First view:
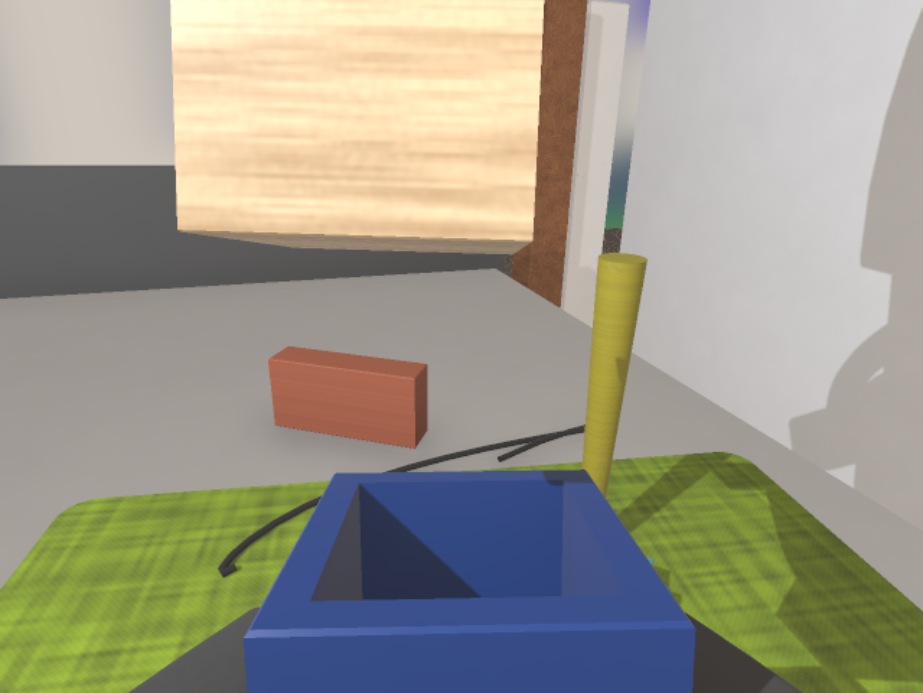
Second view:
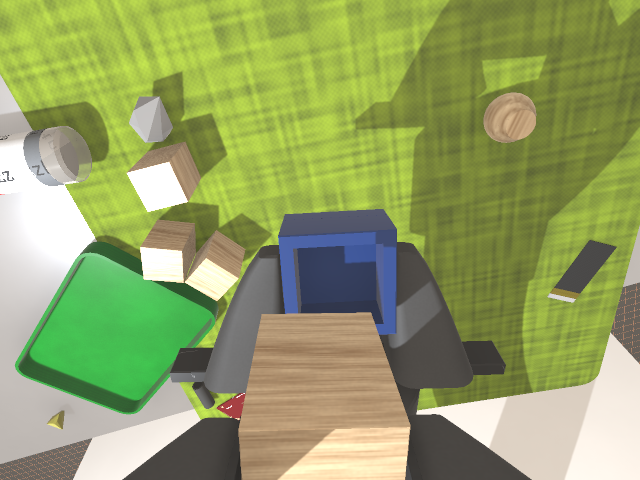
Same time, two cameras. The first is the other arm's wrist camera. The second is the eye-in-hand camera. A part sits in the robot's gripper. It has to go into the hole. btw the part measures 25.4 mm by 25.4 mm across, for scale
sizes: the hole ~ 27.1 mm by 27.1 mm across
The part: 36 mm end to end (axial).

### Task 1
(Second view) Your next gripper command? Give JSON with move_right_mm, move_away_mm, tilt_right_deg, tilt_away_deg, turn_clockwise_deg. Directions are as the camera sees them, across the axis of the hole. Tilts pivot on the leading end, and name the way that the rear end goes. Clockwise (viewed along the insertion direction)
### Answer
{"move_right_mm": 7.5, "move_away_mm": -4.9, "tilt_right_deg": -2, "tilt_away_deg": 0, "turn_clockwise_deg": -4}
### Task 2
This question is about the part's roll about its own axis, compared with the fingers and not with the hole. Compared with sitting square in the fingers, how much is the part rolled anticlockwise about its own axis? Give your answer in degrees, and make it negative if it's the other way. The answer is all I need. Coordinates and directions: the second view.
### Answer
-1
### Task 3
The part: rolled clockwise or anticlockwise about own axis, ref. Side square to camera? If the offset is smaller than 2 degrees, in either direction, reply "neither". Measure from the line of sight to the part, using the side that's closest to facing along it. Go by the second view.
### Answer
clockwise
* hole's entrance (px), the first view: (464, 527)
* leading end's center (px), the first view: (384, 245)
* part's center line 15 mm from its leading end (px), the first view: (386, 76)
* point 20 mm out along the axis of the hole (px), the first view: (463, 345)
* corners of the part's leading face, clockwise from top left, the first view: (177, 231), (532, 242), (513, 254), (293, 247)
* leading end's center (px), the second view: (316, 360)
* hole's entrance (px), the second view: (339, 287)
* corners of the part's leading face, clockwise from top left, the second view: (261, 313), (370, 312), (366, 402), (265, 404)
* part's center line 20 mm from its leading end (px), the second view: (320, 420)
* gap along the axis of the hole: 30.0 mm
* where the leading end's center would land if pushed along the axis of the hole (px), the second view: (316, 302)
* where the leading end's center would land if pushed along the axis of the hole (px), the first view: (391, 550)
